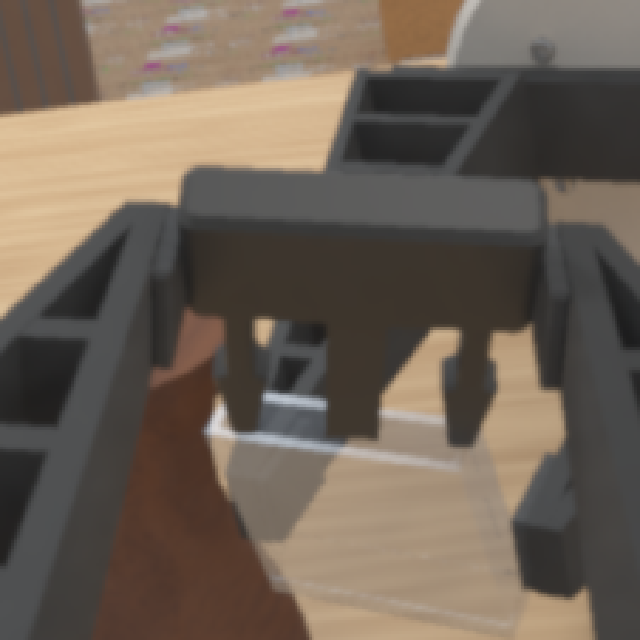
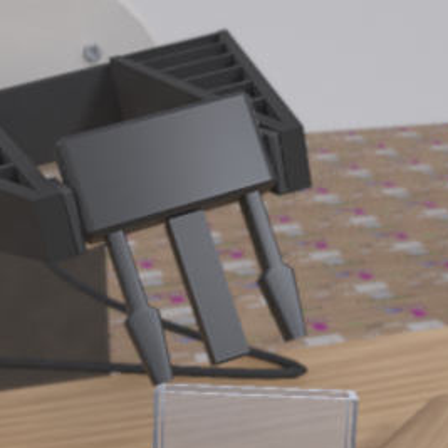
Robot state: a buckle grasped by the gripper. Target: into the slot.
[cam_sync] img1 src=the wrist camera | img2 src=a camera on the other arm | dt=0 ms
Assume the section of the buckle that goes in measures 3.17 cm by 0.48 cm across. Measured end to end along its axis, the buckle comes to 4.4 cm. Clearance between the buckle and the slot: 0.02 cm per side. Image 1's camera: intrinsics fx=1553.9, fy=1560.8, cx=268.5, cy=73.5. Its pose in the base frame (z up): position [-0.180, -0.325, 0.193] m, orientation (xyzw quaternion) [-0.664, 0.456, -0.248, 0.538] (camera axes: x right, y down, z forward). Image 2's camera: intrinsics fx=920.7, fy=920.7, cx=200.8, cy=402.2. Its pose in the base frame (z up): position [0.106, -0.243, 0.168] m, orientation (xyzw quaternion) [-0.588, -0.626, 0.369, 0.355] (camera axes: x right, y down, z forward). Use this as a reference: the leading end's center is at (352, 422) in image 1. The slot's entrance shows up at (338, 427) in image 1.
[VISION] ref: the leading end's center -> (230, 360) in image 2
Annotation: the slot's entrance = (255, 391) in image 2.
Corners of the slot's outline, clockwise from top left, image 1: (234, 396), (467, 428), (453, 462), (216, 427)
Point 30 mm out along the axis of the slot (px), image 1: (267, 242)
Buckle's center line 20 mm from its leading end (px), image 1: (356, 332)
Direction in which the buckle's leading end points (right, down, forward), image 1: [0.02, 0.65, 0.76]
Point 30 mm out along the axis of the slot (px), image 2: (262, 214)
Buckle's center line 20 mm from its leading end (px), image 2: (194, 252)
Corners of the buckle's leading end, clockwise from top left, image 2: (152, 387), (157, 385), (308, 334), (299, 338)
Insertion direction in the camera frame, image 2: [-0.03, 0.98, 0.21]
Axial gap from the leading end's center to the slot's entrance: 4.7 mm
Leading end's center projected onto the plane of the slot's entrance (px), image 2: (229, 387)
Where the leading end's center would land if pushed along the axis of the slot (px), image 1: (363, 450)

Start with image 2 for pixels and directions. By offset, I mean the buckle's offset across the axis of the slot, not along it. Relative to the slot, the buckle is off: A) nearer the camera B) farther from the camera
B

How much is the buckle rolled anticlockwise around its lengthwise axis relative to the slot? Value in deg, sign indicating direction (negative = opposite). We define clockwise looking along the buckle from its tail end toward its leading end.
18

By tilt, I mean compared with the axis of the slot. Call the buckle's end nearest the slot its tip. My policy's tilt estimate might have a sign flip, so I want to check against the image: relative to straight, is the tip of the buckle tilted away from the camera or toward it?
The tip is tilted toward the camera.

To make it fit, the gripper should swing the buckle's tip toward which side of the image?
Left

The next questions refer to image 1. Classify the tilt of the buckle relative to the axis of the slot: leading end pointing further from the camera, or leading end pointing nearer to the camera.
Further

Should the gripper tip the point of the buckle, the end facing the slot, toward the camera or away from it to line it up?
Toward the camera
